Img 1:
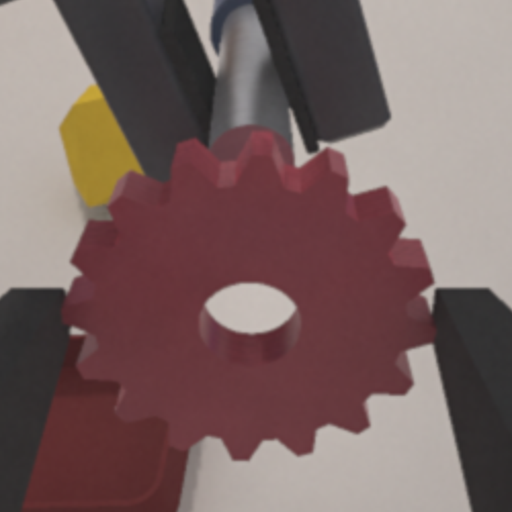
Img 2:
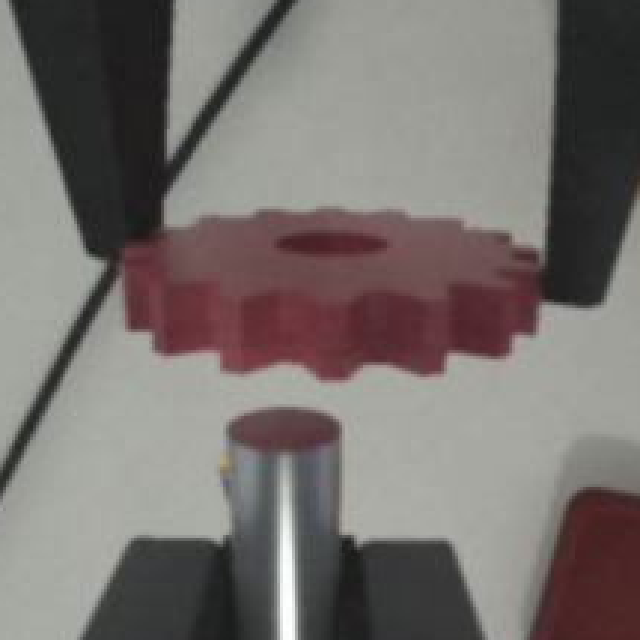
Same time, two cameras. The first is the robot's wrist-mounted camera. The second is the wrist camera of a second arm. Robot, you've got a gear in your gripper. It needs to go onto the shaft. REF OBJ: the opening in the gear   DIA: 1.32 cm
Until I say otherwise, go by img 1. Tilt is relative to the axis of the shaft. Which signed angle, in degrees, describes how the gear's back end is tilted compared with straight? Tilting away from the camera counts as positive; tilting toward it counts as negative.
-2.6°

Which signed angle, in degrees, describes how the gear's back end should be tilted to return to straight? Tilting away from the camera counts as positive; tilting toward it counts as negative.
+2.6°

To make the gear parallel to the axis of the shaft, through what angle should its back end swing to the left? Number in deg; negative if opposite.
-1.0

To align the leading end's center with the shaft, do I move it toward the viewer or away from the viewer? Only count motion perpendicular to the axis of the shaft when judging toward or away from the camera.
toward

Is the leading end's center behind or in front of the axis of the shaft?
behind

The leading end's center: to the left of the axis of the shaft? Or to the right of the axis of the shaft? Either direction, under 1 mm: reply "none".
none

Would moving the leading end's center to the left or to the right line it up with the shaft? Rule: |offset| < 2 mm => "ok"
ok

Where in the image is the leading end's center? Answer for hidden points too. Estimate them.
(251, 294)

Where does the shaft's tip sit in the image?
(251, 165)

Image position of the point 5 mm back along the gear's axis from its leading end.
(250, 315)

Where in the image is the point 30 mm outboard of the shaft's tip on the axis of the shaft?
(250, 294)

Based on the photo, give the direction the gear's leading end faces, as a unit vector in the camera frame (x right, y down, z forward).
[0.00, -0.47, 0.88]

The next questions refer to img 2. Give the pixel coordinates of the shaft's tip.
(284, 428)

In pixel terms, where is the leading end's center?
(331, 303)

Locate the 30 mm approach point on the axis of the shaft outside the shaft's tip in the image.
(281, 134)

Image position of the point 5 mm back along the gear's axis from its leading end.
(331, 262)

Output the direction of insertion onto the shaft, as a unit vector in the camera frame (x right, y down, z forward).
[0.00, 0.92, 0.40]

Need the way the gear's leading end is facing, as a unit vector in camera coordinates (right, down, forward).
[0.00, 0.90, 0.44]

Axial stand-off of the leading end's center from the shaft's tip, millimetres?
10 mm

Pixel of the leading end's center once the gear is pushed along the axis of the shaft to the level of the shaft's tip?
(330, 382)

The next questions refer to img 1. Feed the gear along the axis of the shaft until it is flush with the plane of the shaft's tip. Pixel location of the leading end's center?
(251, 254)

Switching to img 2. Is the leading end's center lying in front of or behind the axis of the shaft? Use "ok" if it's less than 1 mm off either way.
behind
